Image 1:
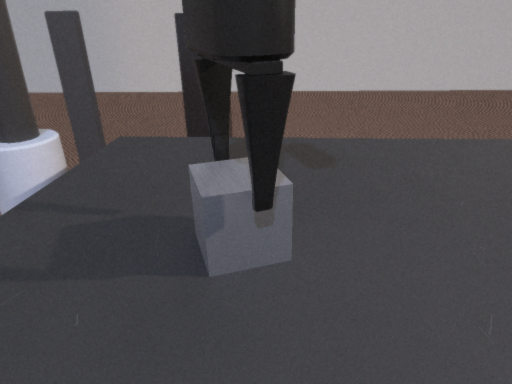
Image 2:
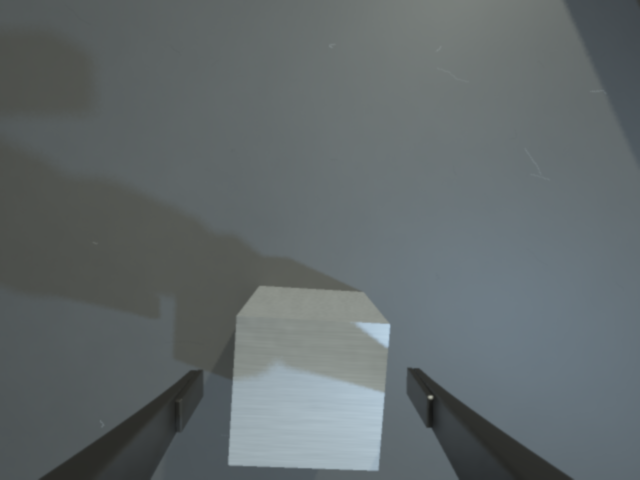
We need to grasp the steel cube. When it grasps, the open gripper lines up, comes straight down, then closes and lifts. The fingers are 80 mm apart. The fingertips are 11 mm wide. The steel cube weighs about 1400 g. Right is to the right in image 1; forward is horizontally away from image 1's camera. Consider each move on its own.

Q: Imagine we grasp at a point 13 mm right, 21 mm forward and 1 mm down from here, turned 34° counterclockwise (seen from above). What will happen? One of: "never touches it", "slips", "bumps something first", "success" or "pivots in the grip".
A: slips

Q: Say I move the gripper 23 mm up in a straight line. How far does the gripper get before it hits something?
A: All the way

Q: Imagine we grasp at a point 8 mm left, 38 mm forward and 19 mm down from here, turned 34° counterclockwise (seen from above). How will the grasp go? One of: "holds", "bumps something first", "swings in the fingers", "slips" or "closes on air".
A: bumps something first

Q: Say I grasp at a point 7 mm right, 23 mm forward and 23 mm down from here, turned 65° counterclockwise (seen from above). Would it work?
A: No

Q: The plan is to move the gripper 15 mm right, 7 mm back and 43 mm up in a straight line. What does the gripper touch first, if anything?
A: Nothing

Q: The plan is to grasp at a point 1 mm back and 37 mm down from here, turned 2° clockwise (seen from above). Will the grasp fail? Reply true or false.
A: false
